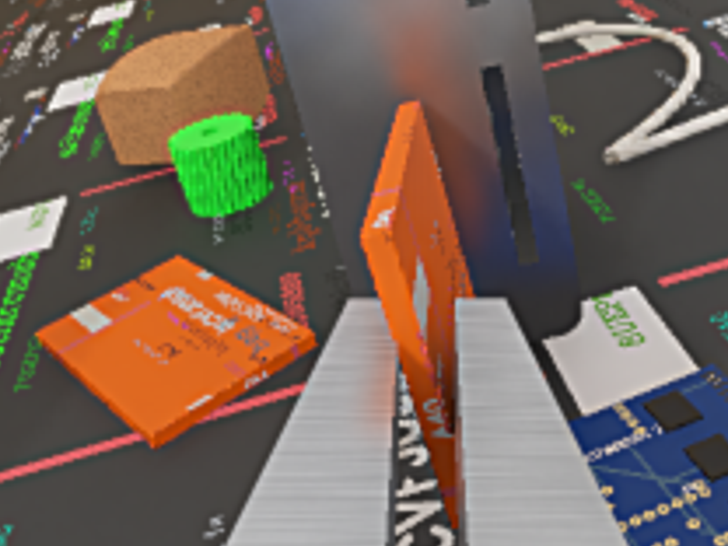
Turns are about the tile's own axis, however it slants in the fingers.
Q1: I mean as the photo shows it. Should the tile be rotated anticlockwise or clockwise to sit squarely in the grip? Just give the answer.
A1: clockwise

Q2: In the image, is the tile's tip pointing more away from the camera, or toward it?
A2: away

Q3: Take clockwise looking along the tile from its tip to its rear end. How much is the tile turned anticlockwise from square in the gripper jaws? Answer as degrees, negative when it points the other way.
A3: -15
